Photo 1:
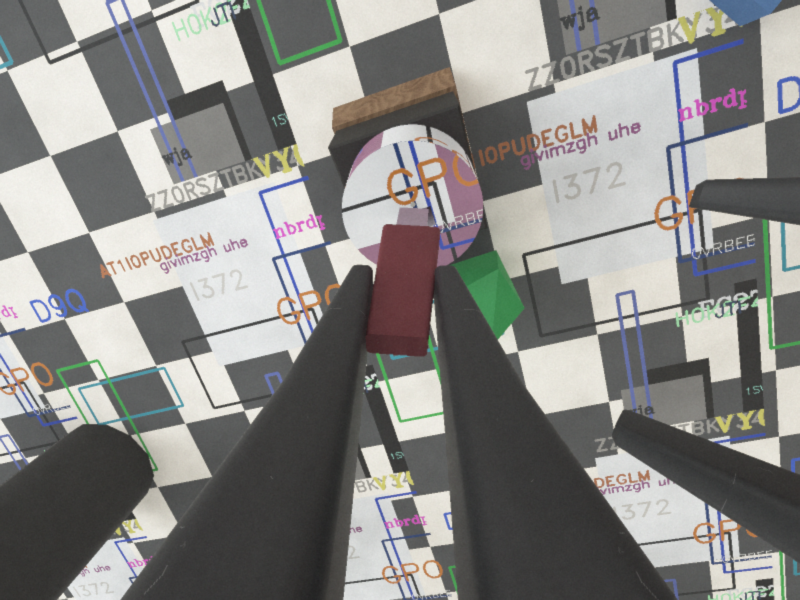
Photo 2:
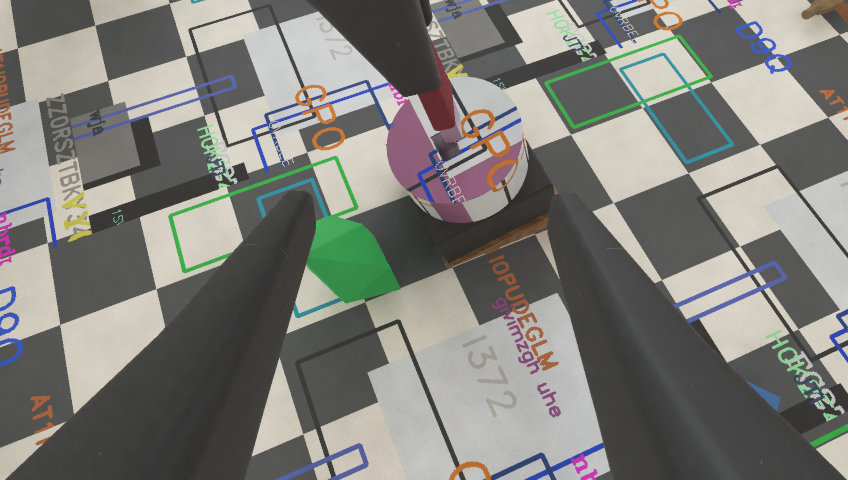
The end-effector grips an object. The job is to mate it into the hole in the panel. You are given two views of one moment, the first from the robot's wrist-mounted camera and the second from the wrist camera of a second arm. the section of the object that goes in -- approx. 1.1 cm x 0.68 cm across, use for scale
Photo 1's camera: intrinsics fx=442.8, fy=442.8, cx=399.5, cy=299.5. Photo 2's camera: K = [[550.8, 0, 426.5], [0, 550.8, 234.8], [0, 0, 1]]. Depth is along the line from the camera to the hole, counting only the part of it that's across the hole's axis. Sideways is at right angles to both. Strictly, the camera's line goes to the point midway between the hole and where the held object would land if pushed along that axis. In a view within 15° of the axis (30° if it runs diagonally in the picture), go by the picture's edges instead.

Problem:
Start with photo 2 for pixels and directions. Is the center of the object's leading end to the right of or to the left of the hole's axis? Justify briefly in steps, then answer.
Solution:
Tip at (453, 130), hole at (445, 144)
Gap along the axis ≈ 6.9 mm
Pushed straight in, it lands at (457, 137)
Its miss has a component of 13.0 px to the right
Scale that way ≈ 2.48 px/mm
Offset = 13.0 / 2.48 = 5.2 mm
Answer: Right
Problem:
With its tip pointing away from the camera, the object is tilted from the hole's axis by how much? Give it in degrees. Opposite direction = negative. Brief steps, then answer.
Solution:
Tip at (453, 130)
20 mm back along its center line: (440, 101)
If it were straight, that would be at (441, 104)
The difference has a component of 3.4 px further from the camera
At about 2.36 px/mm, that's 3.4 / 2.36 = 1.4 mm
Its rear end leans asin(1.4 / 20) = 4° that way, so its tip points nearer to the camera
Answer: -4
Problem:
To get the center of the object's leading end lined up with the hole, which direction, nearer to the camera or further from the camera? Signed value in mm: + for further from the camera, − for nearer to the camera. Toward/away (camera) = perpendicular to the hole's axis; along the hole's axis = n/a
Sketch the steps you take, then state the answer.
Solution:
Photo 2: tip at (453, 130), hole at (445, 144)
Photo 1: tip at (413, 215), hole at (418, 220)
Let g be the gap along the axis, d the offset away from photo 2's camera, and s the offset to the right in photo 2
s ≈ 5.2 mm
In photo 2 it looks 3.6 mm out along the axis: 0.49 g + 0.87 d - 0.02 s = 3.6
In photo 1 it looks -1.5 mm across the axis (right is positive): -0.98 d - 0.21 s = -1.5
Solving: g = 6.8 mm, d = 0.4 mm
Answer: -0.4
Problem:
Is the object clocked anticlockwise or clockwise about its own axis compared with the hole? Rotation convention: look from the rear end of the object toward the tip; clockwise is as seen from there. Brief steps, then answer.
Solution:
Across its tip, its midline runs from (445, 131) to (461, 128)
Matched to the hole, that would run from (446, 134) to (460, 126)
So it's rolled about 19° clockwise
Answer: Clockwise
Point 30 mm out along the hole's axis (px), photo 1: (419, 256)
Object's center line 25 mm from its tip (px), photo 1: (409, 246)
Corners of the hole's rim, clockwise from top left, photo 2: (430, 137), (448, 127), (461, 151), (443, 161)
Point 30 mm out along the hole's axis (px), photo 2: (426, 107)
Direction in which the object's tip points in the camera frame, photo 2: [0.28, 0.35, 0.89]
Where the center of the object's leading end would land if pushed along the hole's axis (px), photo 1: (413, 208)
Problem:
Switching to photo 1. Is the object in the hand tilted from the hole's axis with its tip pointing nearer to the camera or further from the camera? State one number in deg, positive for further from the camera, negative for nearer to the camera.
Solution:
-1
